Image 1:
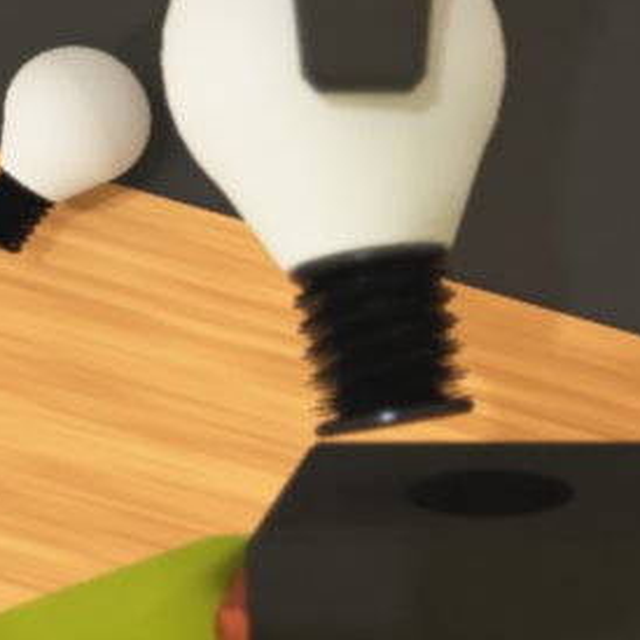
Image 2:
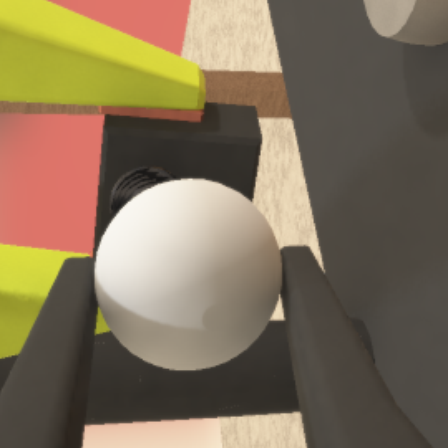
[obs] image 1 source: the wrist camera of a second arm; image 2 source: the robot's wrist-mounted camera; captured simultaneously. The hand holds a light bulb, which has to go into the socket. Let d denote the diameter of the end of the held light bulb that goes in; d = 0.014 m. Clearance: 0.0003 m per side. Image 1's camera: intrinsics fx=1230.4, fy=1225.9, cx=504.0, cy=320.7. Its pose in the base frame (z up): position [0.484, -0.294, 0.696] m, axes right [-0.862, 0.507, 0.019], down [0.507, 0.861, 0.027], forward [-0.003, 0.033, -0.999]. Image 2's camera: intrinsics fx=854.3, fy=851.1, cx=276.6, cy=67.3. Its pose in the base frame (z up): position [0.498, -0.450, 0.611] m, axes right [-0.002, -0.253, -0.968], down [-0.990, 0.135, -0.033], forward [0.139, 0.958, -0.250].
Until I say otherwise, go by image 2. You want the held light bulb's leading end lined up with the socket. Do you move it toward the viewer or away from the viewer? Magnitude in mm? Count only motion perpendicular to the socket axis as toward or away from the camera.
8 mm away
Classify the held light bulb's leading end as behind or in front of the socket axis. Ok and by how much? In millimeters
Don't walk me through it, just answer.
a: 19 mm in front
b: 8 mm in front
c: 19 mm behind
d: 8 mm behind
b
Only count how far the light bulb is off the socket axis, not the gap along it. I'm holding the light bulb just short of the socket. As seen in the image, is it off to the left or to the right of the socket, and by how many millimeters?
To the left, 1 mm
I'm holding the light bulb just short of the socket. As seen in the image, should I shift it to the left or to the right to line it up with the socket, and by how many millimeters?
To the right, 1 mm
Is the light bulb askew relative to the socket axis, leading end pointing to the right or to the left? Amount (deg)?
14 deg left
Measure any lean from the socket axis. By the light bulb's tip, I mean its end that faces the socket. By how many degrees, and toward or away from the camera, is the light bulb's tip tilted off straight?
9 degrees, away from the camera.
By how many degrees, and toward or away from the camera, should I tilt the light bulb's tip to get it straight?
9 degrees, toward the camera.
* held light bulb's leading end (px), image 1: (395, 425)
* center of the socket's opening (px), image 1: (489, 491)
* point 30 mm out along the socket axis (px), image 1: (488, 135)
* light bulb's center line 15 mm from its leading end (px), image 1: (366, 248)
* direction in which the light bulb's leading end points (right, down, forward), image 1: [0.17, 0.98, -0.10]
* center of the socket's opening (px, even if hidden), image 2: (152, 216)
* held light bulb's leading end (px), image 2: (145, 198)
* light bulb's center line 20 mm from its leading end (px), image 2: (171, 242)
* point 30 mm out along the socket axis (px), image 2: (148, 314)
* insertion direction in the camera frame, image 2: [-0.11, -0.38, 0.92]
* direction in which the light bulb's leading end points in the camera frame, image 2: [-0.36, -0.23, 0.91]
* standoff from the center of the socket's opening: 6 mm
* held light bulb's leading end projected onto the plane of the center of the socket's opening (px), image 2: (146, 182)
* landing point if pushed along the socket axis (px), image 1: (396, 497)
